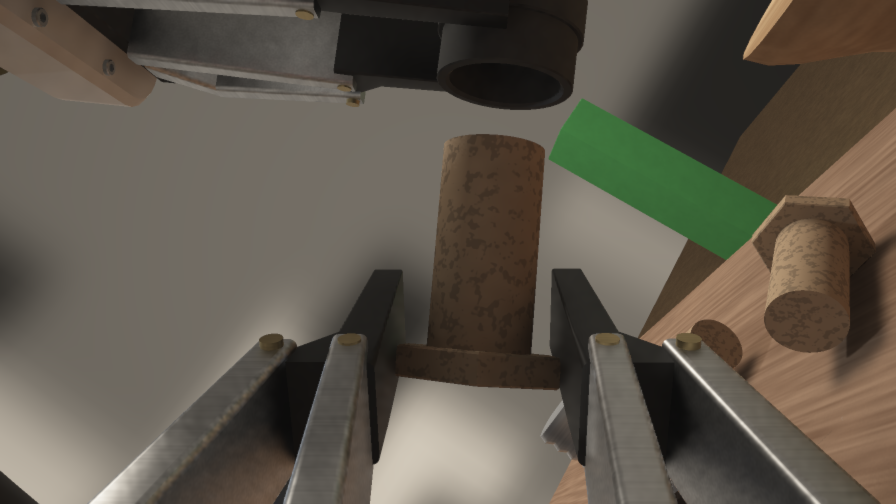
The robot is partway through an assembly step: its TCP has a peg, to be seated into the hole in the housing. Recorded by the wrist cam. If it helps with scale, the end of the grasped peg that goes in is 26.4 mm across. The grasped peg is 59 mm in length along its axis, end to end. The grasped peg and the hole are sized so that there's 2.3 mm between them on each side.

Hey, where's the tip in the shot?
(494, 149)
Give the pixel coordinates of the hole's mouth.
(504, 87)
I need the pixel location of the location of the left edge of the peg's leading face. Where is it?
(444, 145)
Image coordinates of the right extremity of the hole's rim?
(559, 93)
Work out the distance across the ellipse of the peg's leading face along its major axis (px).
101 px
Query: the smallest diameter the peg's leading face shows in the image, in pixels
28 px
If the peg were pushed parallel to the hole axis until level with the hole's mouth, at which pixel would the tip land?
(503, 73)
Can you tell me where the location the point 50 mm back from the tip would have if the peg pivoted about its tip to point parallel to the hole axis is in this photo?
(471, 341)
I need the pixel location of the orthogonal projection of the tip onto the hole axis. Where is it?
(495, 158)
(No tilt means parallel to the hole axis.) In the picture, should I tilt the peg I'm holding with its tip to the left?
No
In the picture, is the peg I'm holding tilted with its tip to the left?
Yes
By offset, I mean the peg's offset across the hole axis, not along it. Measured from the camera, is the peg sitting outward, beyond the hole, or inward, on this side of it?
Inward
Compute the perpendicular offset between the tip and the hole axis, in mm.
9.5 mm
